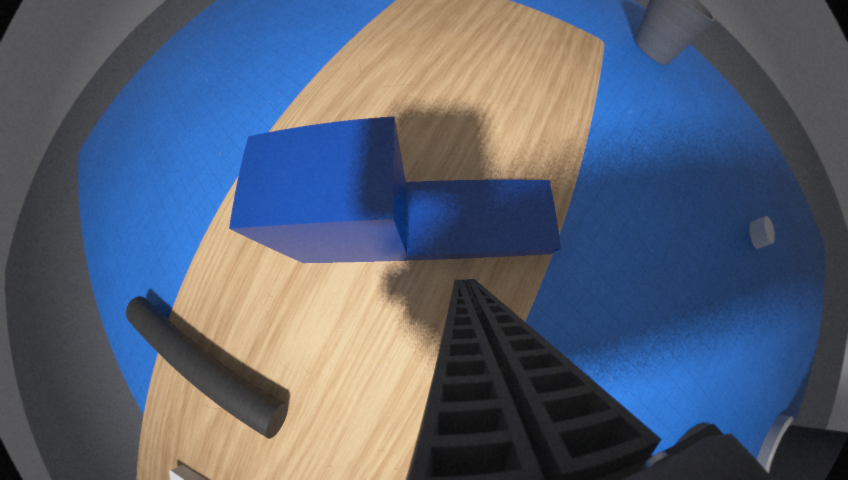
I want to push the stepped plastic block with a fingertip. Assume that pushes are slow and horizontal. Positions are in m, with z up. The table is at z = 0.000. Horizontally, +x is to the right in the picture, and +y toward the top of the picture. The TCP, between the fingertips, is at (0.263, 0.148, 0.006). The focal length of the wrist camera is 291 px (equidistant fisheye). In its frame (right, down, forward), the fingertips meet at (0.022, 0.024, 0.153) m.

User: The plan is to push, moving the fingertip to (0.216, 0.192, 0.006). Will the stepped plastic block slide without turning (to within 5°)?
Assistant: No
